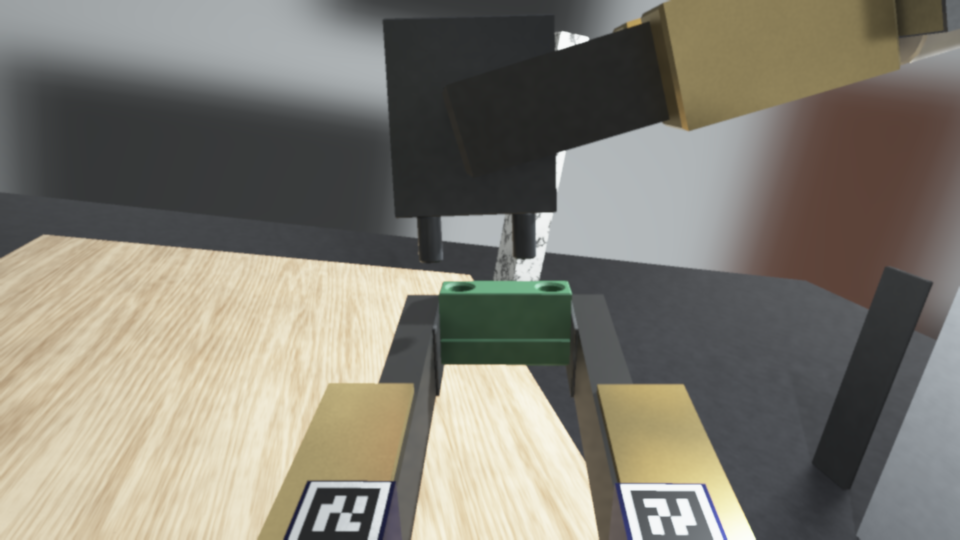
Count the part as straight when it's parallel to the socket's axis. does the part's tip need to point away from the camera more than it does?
yes
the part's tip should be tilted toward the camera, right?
no
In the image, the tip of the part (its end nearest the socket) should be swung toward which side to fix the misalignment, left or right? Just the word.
left
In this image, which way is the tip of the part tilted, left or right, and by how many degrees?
Right, 2 degrees
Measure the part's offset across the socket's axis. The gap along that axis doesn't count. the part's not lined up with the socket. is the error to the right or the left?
to the left
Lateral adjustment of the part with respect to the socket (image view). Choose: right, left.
Right
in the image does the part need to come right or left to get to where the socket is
right
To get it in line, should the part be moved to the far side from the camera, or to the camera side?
To the far side from the camera, 4.5 mm.
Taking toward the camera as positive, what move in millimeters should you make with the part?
-4.5 mm
